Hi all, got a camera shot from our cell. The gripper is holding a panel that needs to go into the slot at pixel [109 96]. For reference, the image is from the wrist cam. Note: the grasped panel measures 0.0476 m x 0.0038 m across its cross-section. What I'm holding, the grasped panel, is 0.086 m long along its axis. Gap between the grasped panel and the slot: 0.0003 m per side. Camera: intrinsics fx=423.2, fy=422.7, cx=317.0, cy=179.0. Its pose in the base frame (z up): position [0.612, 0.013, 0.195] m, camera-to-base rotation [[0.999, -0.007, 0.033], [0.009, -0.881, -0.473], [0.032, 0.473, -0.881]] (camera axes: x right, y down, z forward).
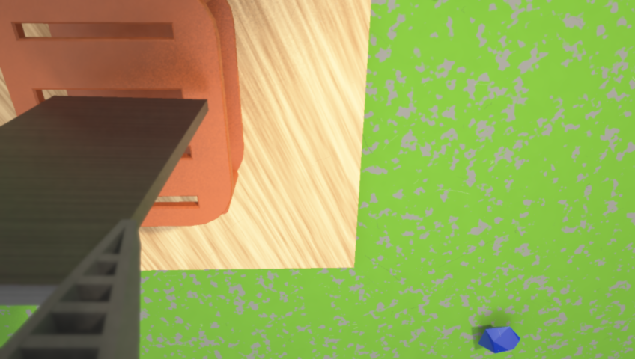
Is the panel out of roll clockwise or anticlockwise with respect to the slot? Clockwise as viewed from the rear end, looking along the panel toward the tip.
clockwise

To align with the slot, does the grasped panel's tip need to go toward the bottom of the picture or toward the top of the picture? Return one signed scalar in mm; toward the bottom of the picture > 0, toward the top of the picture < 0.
0.6

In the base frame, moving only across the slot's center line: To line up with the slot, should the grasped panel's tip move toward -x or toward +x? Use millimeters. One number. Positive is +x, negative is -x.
-11.0

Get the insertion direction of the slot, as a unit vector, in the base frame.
[0.00, 0.00, -1.00]

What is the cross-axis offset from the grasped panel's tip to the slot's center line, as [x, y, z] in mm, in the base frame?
[-11.0, -0.7, 0.0]

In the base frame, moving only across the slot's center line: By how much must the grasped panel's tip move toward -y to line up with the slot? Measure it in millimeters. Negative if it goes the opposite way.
0.7

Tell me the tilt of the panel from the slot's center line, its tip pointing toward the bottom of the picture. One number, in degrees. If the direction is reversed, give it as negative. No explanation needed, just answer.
0

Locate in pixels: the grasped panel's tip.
(132, 103)

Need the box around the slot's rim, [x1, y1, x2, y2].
[34, 90, 182, 103]

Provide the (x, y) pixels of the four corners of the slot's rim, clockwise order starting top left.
(34, 90), (180, 90), (182, 103), (38, 103)

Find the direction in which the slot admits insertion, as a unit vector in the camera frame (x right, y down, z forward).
[-0.03, -0.47, 0.88]

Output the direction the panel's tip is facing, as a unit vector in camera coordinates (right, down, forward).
[-0.03, -0.47, 0.88]

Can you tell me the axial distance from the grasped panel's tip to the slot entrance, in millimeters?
9.1 mm

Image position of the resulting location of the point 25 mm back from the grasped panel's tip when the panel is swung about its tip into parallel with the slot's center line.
(99, 132)

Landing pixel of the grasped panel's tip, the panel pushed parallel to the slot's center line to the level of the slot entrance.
(142, 94)
